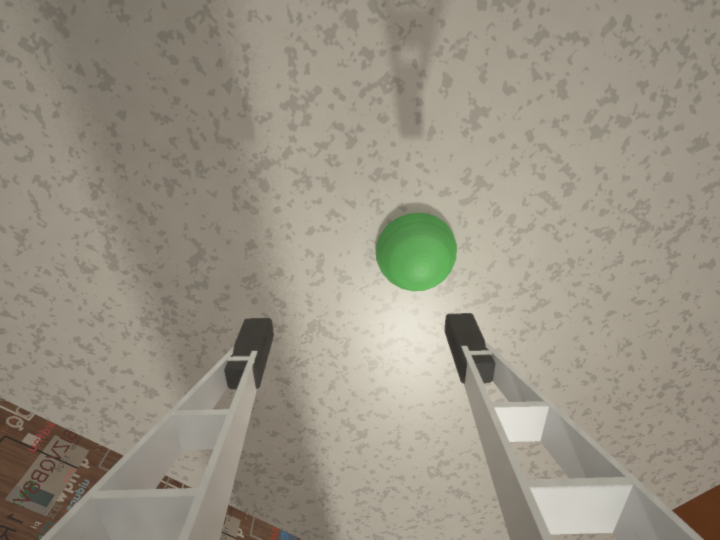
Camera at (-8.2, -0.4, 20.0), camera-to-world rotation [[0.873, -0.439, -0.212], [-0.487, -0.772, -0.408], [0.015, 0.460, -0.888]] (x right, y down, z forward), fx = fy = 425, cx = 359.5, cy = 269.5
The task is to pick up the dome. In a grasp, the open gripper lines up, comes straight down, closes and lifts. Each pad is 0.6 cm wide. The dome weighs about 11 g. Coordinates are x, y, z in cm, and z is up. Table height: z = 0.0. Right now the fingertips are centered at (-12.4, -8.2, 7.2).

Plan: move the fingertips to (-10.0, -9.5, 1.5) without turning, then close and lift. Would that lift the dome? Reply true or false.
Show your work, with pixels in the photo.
Open fingertips: (349, 257) and (477, 254)
Their height above the table: 1.5 cm
Way in: clear.
The fingers overlap it by 0.6 cm from their tips.
They meet a corner or a slope.
That's too steep for friction to hold.
Answer: false
